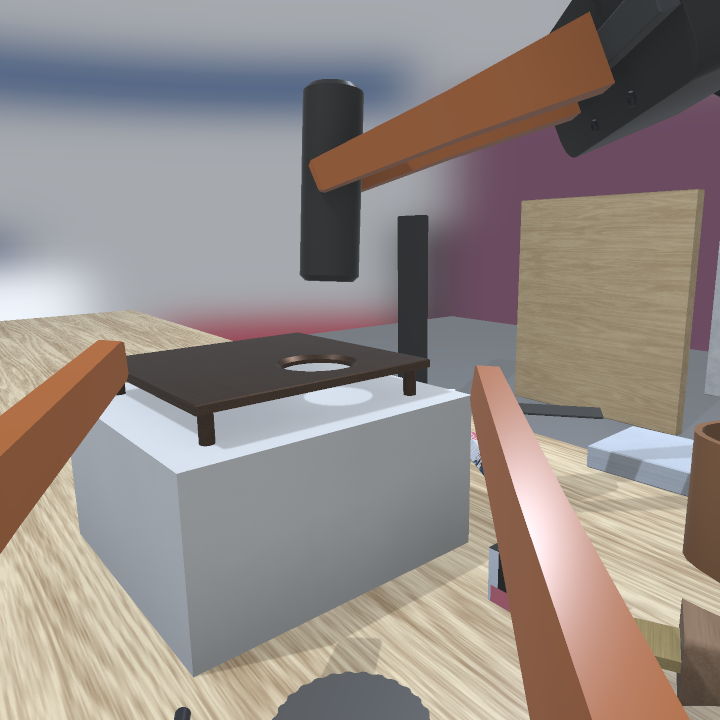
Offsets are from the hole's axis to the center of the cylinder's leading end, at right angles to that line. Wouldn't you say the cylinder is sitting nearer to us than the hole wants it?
No
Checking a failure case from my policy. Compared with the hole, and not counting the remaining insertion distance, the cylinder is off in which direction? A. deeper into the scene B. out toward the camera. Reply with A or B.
A
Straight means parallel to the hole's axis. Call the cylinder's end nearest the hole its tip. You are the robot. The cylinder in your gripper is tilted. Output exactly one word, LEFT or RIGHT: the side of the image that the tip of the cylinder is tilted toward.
LEFT
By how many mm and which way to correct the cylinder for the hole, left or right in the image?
5.5 mm left
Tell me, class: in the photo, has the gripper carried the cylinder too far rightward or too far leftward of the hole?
It has carried it too far rightward.
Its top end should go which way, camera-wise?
Toward the camera.
